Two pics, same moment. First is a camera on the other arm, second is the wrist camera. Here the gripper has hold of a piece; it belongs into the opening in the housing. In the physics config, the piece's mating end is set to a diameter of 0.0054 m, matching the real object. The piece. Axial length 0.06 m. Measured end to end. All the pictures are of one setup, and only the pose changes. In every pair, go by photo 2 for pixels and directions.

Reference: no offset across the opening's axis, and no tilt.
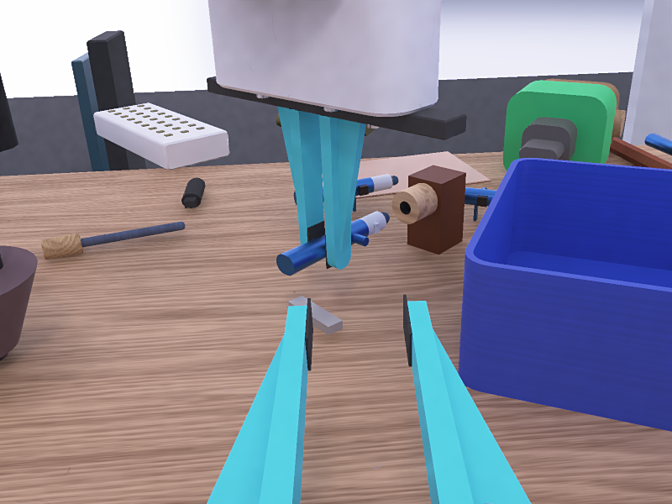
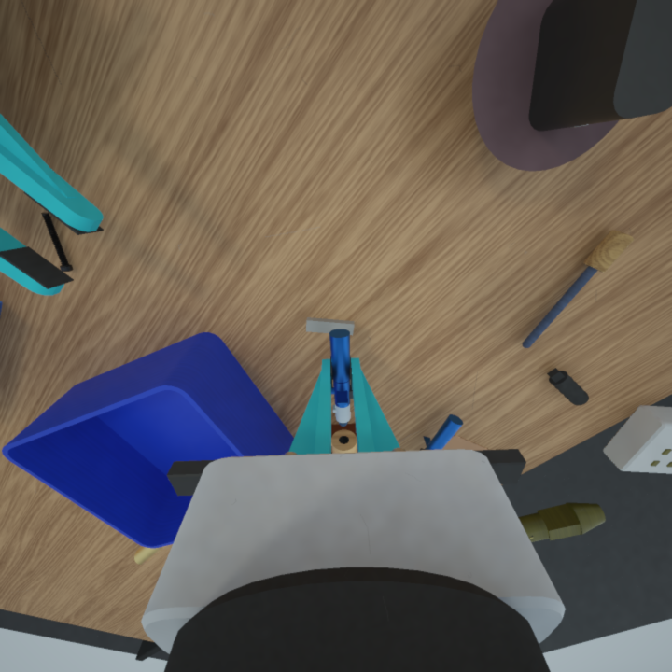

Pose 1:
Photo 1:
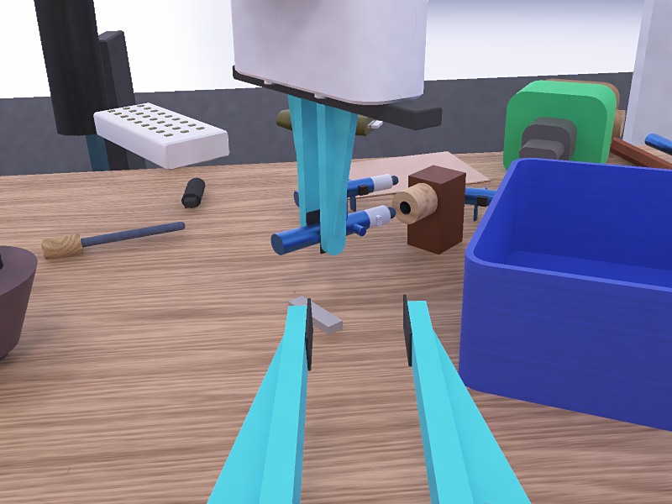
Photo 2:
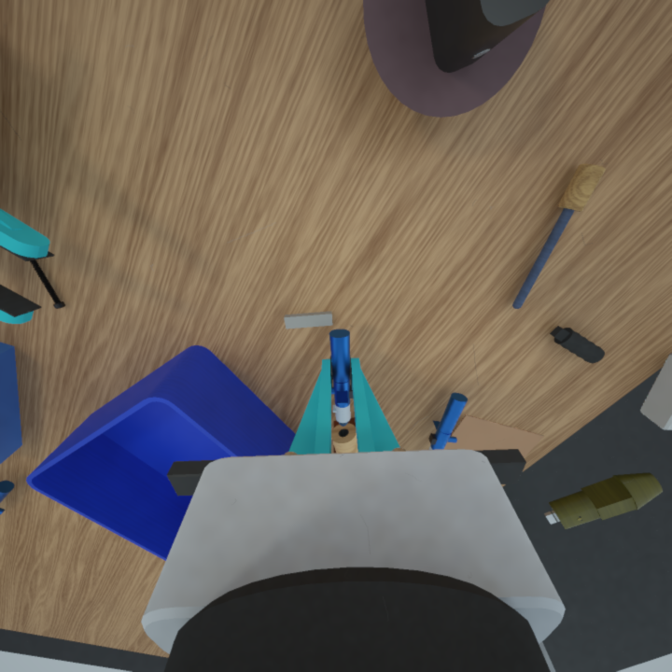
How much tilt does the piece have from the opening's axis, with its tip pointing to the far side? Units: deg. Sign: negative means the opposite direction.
4
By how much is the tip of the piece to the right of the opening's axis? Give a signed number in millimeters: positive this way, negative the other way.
1.4
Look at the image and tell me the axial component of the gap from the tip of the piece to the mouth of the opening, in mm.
7.0 mm

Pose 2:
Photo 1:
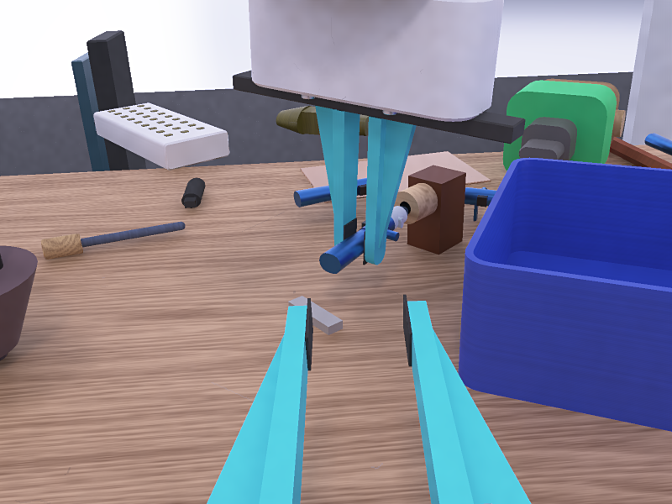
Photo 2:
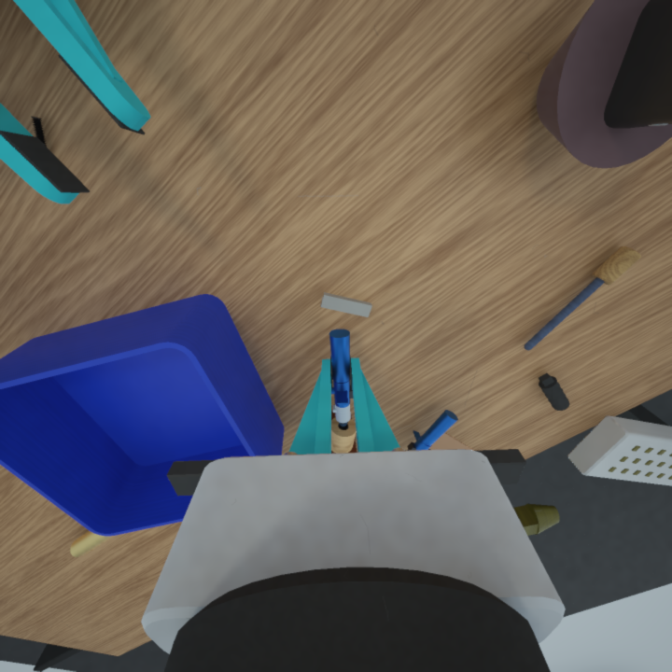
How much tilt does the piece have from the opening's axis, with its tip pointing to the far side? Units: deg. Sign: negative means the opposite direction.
2
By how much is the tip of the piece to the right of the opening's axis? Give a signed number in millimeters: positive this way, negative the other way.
-0.3
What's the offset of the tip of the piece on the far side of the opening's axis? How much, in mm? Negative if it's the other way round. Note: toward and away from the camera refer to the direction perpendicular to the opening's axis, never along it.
1.3
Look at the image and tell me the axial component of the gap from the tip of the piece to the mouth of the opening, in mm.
0.5 mm
